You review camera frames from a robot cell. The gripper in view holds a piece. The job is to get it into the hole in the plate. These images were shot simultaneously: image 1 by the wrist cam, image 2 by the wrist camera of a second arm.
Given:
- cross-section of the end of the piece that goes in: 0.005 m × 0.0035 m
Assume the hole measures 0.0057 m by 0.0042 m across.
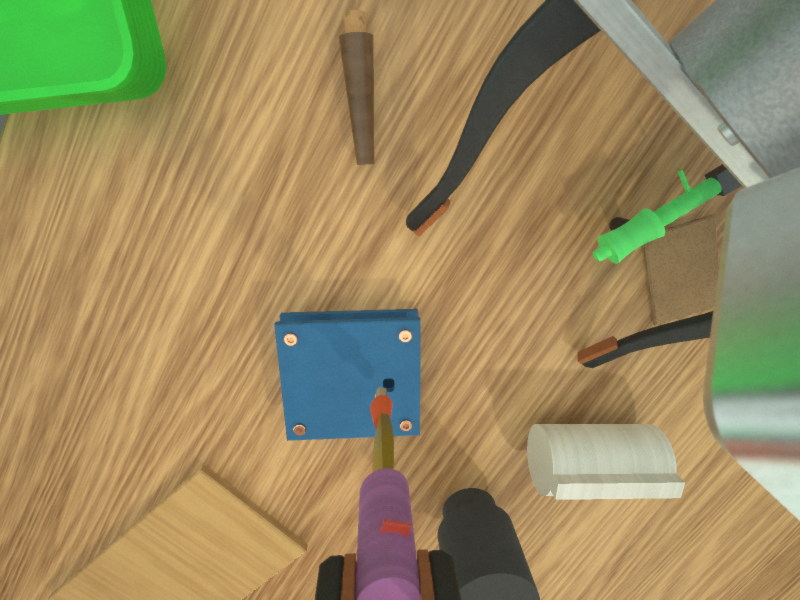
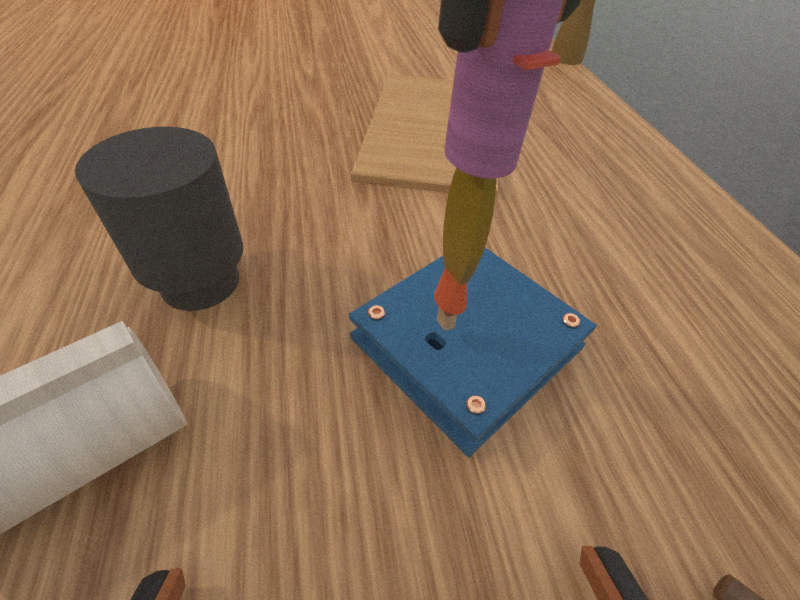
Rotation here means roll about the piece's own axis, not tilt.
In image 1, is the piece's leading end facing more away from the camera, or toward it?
away
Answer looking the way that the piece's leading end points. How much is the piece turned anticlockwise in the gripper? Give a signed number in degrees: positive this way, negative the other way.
-16
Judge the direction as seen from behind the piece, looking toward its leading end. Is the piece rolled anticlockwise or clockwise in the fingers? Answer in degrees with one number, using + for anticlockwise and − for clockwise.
-16
